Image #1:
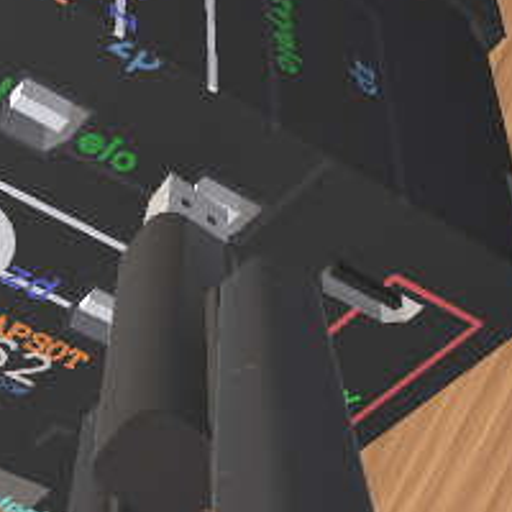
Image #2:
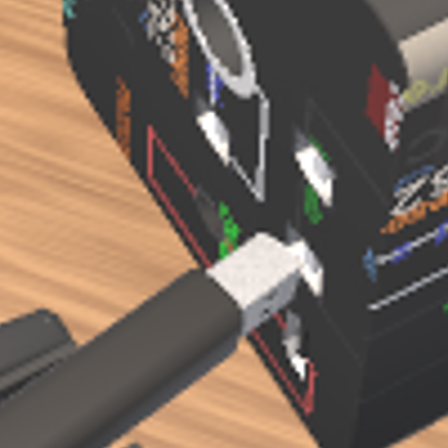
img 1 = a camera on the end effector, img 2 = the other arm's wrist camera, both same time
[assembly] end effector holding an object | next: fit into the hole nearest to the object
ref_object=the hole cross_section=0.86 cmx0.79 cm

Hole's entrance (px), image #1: [213, 212]
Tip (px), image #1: [181, 214]
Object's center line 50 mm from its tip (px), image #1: [164, 461]
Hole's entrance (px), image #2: [304, 259]
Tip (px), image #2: [278, 262]
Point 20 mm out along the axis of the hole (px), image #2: [173, 327]
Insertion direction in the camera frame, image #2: [0.89, -0.41, 0.21]
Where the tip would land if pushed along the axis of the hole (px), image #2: [311, 245]
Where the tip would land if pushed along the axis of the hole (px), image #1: [181, 185]

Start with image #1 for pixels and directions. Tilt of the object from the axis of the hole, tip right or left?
Right

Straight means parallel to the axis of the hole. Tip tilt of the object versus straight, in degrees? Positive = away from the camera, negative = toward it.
+18.1°

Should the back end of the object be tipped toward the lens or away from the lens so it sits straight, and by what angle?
Away from the lens, 18.1°

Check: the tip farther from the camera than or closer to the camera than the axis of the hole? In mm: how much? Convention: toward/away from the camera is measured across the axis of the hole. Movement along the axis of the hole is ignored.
Closer, 4 mm

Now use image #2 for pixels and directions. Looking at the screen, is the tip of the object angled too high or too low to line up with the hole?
Too high

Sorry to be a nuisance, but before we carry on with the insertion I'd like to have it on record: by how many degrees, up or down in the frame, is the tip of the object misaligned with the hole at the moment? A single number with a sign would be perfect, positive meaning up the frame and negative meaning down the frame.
+7.3°

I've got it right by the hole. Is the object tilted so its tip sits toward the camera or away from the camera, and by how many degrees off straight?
Tip away from the camera, 16.7°

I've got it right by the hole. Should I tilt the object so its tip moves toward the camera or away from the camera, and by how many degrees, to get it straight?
Tip toward the camera, 16.7°
